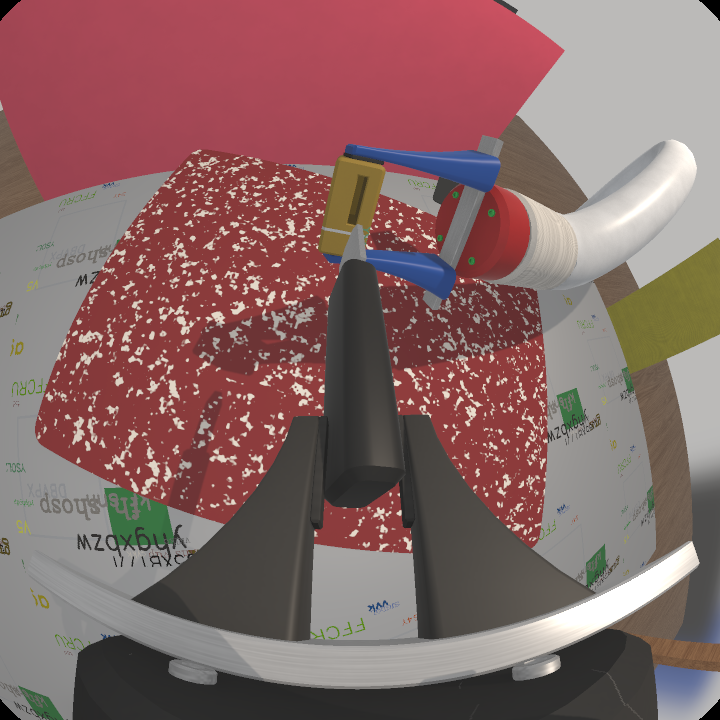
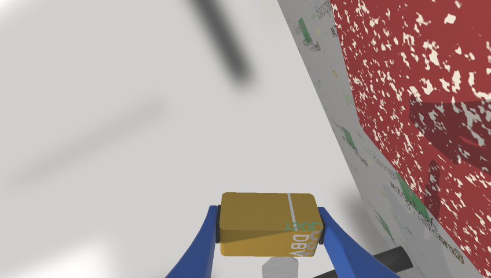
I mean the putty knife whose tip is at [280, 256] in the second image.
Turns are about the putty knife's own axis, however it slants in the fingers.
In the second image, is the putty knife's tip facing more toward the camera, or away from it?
toward

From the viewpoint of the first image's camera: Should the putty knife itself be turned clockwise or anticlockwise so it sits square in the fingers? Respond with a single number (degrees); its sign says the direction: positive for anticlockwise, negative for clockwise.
21.9
